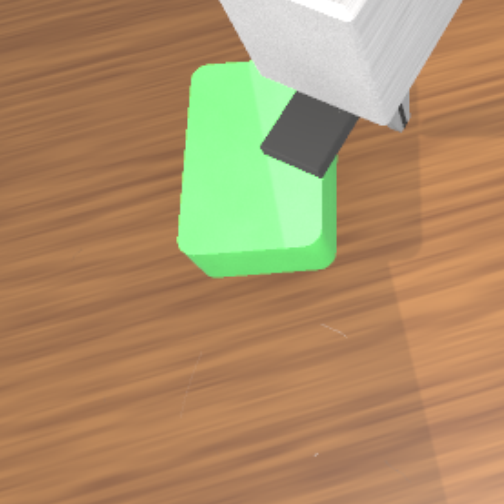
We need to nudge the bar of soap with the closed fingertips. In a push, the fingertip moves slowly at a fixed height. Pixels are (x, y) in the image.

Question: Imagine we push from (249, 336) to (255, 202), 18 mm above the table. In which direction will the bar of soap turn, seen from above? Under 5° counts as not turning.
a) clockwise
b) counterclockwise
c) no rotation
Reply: c
